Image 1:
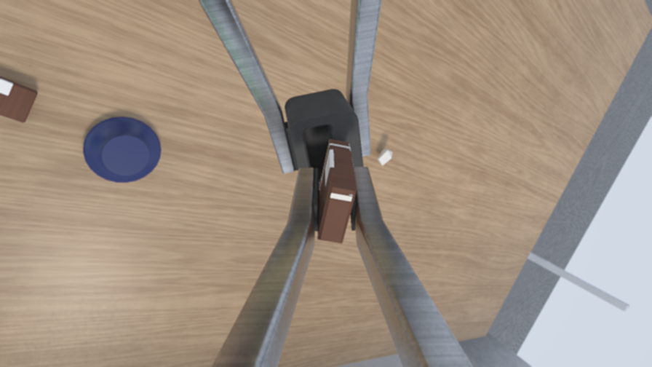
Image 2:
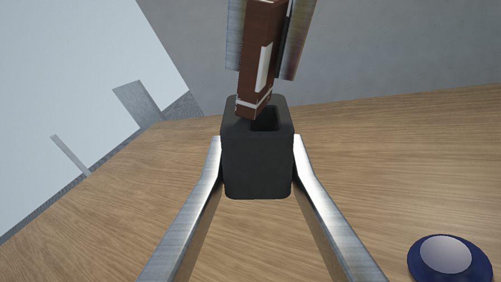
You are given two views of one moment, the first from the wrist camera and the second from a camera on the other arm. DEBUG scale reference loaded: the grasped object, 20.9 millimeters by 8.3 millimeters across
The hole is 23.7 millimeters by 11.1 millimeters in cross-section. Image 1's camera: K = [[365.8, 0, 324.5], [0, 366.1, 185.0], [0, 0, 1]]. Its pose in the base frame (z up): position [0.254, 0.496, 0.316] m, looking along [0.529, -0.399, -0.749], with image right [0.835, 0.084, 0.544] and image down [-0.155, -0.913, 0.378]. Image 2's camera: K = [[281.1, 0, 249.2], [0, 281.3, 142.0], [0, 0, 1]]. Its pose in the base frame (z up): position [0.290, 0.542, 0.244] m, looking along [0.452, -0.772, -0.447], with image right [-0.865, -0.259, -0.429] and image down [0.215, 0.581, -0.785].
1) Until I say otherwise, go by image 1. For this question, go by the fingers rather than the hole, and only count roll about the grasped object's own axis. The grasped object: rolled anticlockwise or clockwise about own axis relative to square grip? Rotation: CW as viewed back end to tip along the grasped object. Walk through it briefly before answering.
Across its tip, its midline runs from [325, 162] to [342, 165]
Square in the fingers, that would run from [325, 164] to [342, 163]
So it's rolled about 13° clockwise
=> clockwise
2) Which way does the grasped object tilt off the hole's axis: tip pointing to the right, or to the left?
right
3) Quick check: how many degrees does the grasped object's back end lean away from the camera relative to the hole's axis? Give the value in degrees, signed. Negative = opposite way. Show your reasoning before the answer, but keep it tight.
If it were straight, the grasped object would be seen about 30° from end-on
It's seen about 23° from end-on
Its back end leans 30 - 23 = 7° nearer to the camera, so its tip points further from the camera
=> -7
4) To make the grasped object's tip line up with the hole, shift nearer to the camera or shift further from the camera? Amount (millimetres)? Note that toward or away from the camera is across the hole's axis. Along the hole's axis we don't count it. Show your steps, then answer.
Image 1: tip at [334, 163], hole at [321, 154]
Image 2: tip at [253, 107], hole at [263, 116]
Let g be the gap along the axis, d the offset away from image 1's camera, and s the offset to the right in image 1
s ≈ 3.3 mm
In image 1 it looks 5.3 mm out along the axis: 0.47 g + 0.88 d - 0.02 s = 5.3
In image 2 it looks 3.7 mm out along the axis: 0.91 g + 0.4 d - 0.08 s = 3.7
Solving: g = 2.2 mm, d = 4.9 mm
=> 4.9 mm nearer
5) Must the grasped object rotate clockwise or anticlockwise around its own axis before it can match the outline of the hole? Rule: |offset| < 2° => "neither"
anticlockwise
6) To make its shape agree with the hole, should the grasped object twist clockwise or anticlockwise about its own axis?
anticlockwise
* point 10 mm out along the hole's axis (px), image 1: [325, 165]
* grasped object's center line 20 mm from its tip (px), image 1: [335, 185]
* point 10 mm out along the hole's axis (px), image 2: [263, 92]
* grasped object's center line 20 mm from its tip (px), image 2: [260, 60]
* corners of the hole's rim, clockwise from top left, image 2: [250, 105], [275, 105], [280, 130], [249, 130]
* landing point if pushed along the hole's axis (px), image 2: [253, 112]
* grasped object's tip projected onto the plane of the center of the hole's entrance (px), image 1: [333, 161]
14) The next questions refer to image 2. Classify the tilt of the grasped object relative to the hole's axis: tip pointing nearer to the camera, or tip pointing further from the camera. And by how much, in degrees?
6° further
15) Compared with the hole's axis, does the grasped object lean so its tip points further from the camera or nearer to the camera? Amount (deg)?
6° further
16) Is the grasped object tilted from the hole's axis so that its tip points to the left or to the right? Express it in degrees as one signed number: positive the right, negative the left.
-9
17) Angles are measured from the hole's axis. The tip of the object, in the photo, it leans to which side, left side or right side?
left
